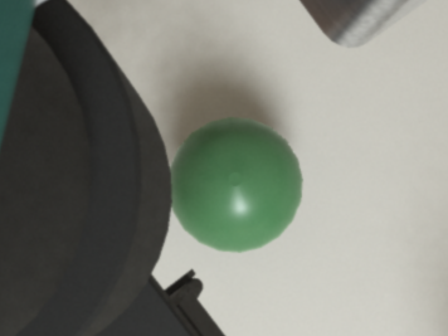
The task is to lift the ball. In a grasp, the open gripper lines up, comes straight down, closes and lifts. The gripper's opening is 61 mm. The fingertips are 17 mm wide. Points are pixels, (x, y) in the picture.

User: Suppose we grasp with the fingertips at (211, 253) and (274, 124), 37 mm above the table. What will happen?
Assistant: It's held firmly, and lifts cleanly.
